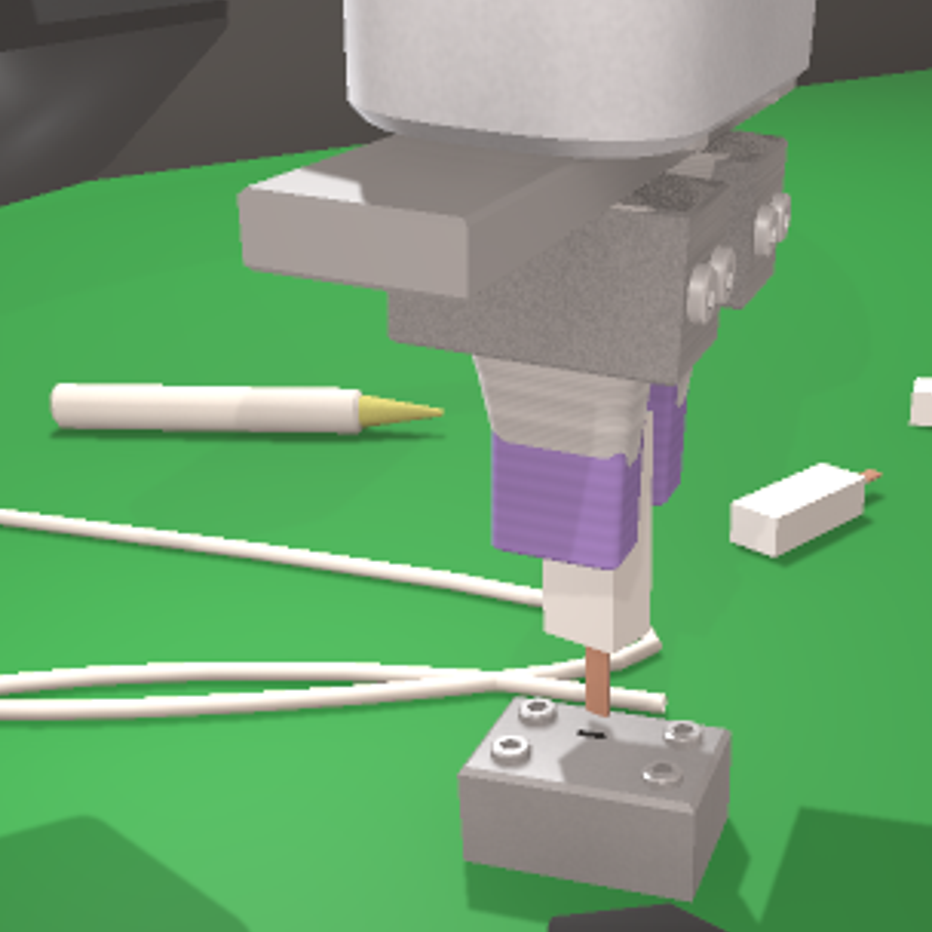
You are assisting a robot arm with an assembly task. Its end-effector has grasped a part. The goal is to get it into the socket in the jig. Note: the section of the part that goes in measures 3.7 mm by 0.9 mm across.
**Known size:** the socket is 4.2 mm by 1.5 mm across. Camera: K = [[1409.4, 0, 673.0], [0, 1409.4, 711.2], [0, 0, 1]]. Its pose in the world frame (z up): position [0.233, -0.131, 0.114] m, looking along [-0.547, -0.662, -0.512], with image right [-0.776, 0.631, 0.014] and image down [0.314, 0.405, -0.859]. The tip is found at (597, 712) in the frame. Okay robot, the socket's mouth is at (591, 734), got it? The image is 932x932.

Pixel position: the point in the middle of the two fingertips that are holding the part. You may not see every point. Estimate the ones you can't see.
(591, 514)
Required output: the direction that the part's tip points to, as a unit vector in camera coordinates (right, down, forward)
[-0.02, 0.87, 0.48]
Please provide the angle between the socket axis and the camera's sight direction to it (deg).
58°
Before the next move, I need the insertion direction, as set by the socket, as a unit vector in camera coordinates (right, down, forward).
[-0.01, 0.86, 0.51]
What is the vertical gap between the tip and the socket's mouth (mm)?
1.4 mm
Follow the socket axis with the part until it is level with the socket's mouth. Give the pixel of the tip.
(597, 721)
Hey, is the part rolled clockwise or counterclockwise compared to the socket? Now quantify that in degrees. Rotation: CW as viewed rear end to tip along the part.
Hard to tell from this view: probably between 53° clockwise and 4° clockwise. A closer look or another angle would help.
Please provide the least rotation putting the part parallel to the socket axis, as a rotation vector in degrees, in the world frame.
[-1, 1, 0]
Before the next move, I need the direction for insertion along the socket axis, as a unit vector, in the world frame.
[0.00, 0.00, -1.00]
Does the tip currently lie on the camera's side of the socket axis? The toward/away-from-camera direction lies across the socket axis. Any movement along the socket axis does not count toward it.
No
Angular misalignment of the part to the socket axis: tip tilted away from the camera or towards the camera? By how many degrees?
Towards, 2°
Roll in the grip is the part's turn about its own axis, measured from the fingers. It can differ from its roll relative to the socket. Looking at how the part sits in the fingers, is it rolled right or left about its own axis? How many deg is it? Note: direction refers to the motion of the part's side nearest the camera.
Can't tell exactly from this view: probably between 62° left and 13° left. A closer look or another angle would help.
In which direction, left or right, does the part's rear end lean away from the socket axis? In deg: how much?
0°
